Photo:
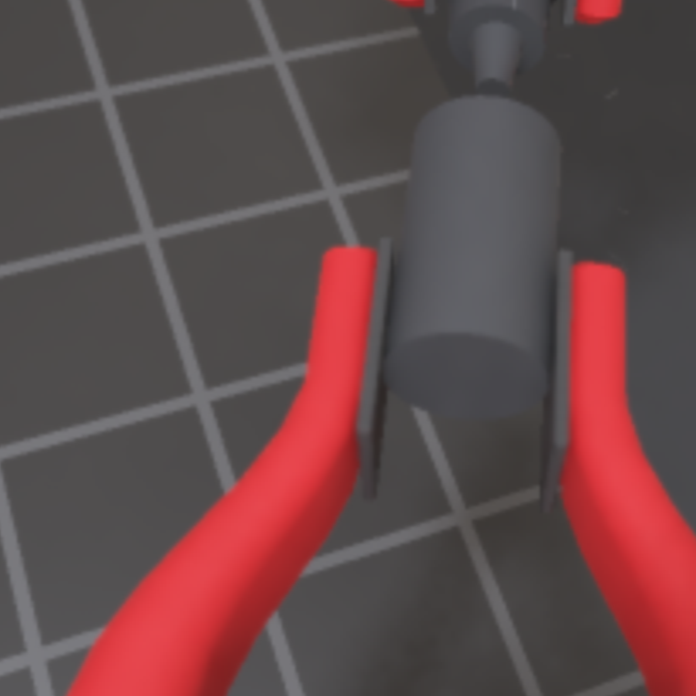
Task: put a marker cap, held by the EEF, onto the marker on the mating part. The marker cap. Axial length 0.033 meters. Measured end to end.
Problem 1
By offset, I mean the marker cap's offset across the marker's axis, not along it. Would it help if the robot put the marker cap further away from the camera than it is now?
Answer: Yes
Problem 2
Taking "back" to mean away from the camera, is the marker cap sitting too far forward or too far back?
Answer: too far forward
